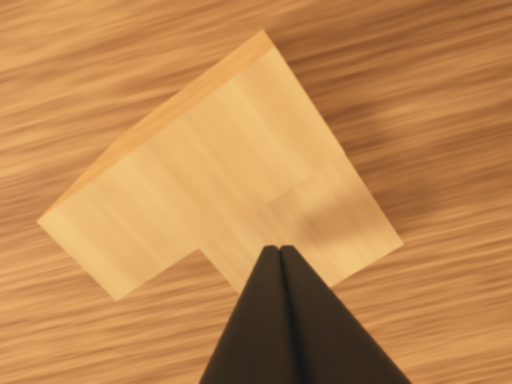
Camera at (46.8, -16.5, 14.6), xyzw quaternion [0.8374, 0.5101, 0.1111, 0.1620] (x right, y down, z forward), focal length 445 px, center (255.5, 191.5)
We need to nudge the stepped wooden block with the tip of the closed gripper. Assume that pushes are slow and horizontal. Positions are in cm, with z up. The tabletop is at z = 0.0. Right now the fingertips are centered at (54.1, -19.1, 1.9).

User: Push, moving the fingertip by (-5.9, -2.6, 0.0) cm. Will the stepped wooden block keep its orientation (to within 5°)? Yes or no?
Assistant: No
